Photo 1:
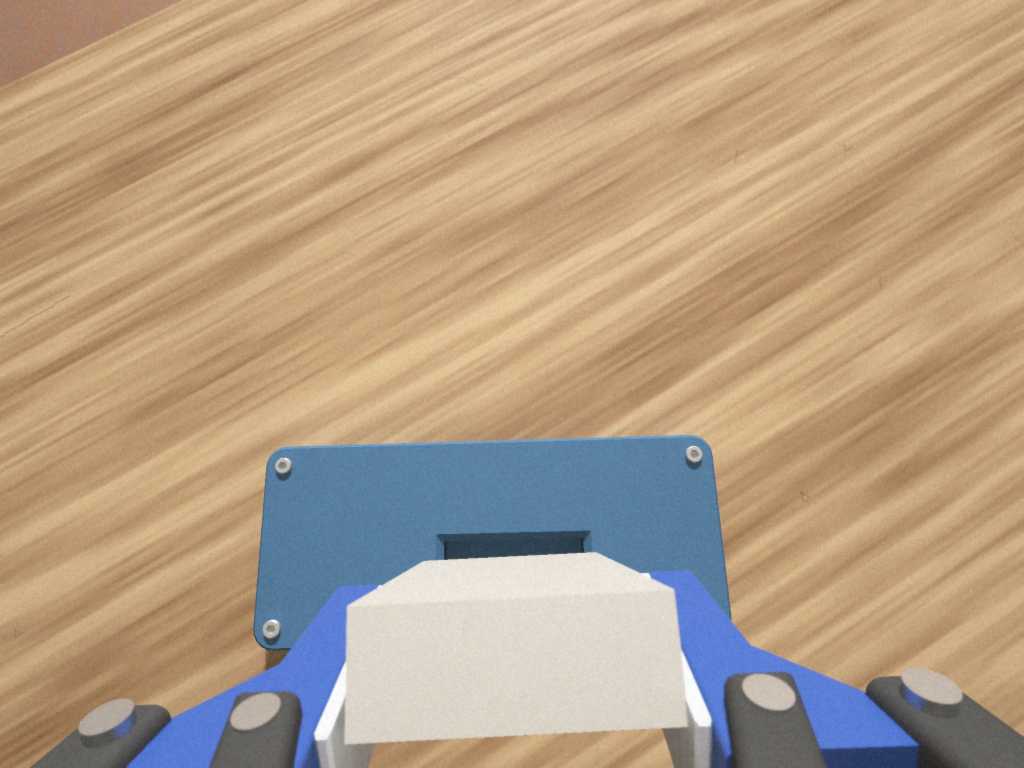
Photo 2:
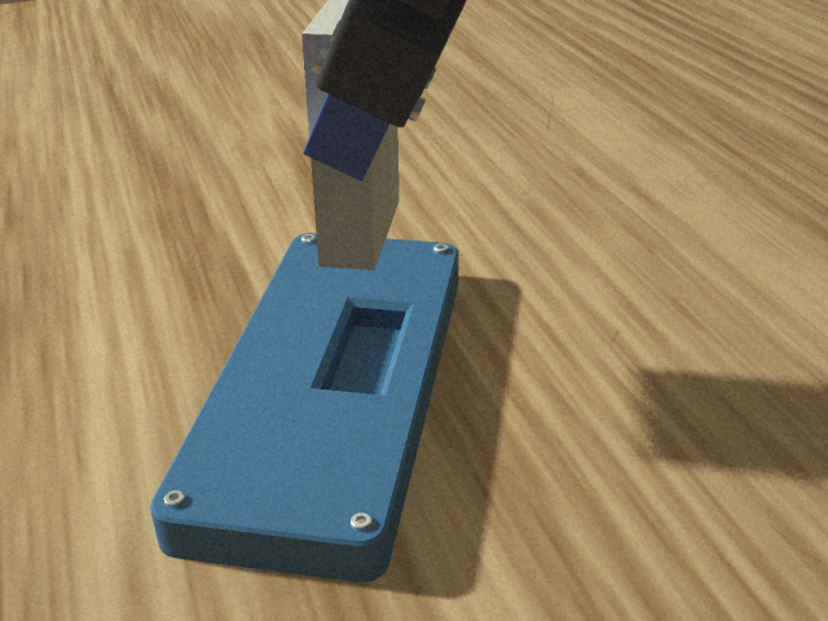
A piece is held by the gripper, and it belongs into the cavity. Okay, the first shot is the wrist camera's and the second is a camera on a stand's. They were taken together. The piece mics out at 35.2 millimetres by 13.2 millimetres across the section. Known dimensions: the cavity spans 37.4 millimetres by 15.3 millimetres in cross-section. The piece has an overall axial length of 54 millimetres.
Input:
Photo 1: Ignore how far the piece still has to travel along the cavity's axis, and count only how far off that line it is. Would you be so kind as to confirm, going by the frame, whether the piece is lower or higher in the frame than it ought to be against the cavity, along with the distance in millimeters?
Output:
Lower, 0.6 mm
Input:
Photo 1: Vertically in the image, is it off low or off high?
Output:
Low
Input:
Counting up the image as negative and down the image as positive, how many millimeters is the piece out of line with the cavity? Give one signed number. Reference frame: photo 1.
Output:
+0.6 mm
